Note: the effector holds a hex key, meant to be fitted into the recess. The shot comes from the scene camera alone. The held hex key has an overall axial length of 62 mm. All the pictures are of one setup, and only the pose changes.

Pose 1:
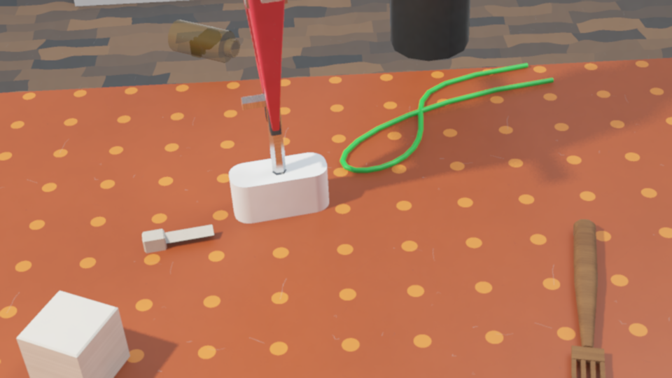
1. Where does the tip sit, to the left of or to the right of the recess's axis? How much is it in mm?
0.0 mm
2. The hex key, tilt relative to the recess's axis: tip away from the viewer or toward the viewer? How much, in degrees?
0°
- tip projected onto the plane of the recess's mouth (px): (279, 170)
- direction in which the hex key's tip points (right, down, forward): [0.04, 0.79, 0.61]
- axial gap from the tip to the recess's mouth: 1.4 mm

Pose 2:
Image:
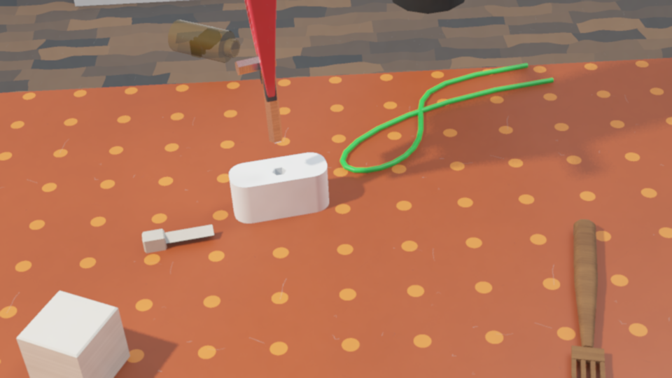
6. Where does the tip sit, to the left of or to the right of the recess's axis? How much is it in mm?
0.1 mm left
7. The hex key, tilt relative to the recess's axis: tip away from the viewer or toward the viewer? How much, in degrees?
7° toward
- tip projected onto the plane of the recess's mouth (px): (279, 172)
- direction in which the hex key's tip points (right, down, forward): [0.07, 0.85, 0.52]
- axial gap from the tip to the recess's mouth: 26.9 mm

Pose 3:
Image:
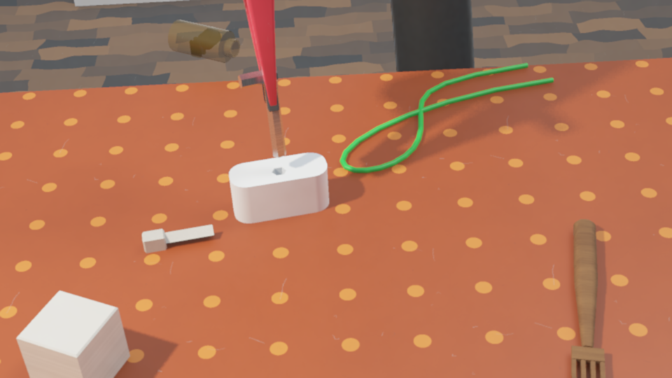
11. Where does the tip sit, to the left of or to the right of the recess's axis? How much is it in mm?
1.4 mm right
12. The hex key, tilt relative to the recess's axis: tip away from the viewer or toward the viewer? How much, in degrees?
13° toward
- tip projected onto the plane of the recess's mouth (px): (281, 169)
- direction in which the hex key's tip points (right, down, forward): [0.10, 0.90, 0.42]
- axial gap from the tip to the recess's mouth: 11.8 mm

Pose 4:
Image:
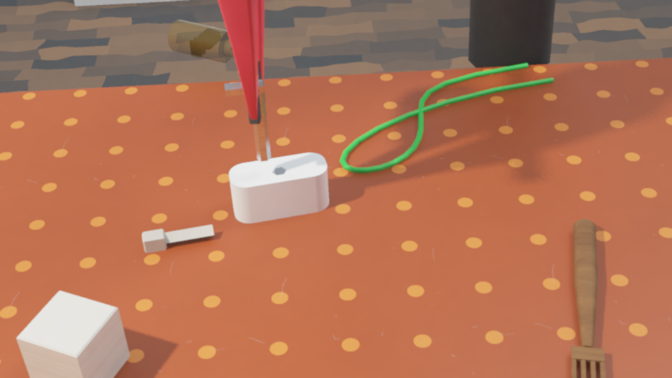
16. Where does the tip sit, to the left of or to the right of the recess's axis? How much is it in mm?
9.5 mm left
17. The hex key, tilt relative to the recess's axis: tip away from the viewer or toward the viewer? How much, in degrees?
0°
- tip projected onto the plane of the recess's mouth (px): (265, 173)
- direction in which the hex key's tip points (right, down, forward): [0.04, 0.79, 0.61]
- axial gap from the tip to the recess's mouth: 12.3 mm

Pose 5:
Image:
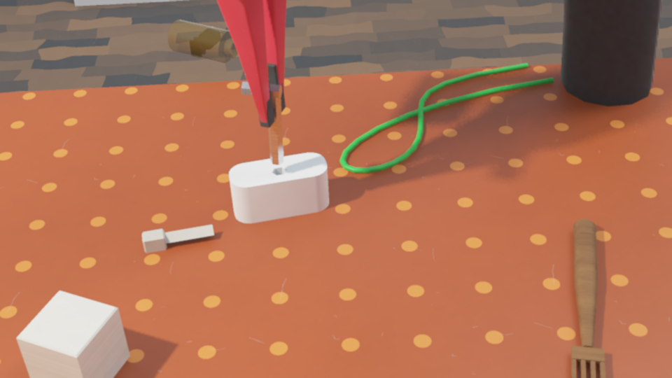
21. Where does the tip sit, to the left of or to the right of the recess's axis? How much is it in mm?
1.0 mm left
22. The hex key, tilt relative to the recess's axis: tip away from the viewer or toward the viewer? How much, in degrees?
1° away
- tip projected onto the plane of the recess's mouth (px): (278, 173)
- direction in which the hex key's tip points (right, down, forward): [0.00, 0.78, 0.62]
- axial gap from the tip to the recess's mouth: 9.7 mm

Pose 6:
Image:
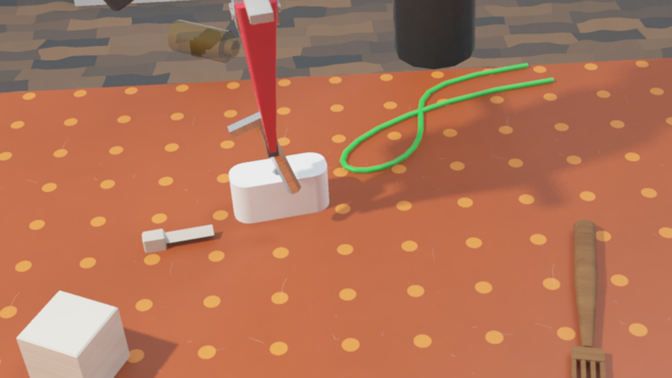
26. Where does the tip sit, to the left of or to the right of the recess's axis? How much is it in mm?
9.4 mm right
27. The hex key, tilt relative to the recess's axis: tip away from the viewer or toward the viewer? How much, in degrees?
9° toward
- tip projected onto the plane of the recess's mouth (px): (295, 194)
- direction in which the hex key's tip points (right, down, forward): [0.38, 0.79, 0.48]
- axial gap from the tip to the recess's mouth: 3.0 mm

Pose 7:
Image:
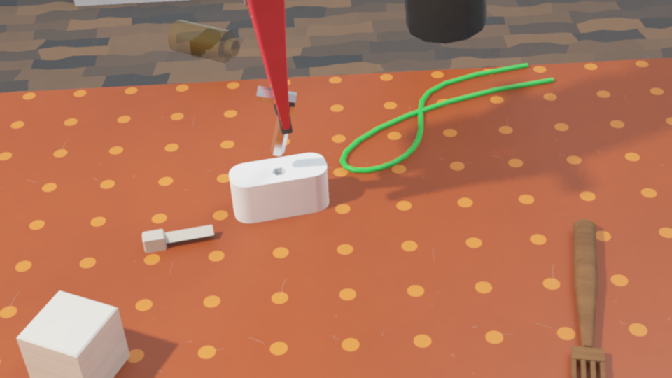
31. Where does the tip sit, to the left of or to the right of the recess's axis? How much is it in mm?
0.1 mm left
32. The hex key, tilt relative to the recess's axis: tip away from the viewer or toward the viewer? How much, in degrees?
19° away
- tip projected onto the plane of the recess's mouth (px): (279, 169)
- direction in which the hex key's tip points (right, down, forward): [-0.17, 0.55, 0.82]
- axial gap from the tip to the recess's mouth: 15.4 mm

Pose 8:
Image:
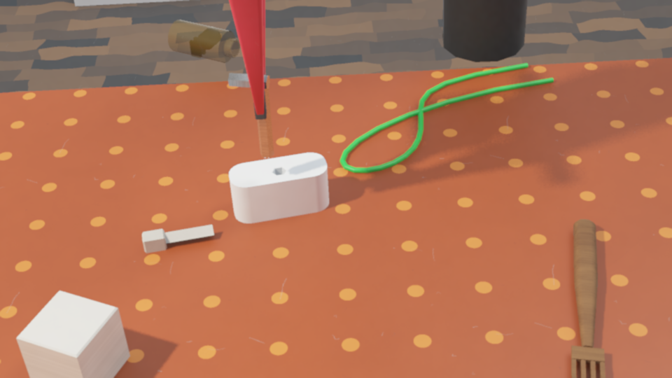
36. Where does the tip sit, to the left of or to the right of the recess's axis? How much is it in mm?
7.0 mm left
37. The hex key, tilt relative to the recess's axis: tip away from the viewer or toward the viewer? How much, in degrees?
0°
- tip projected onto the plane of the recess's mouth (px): (269, 178)
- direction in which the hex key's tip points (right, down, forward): [0.03, 0.79, 0.62]
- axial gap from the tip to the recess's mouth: 20.3 mm
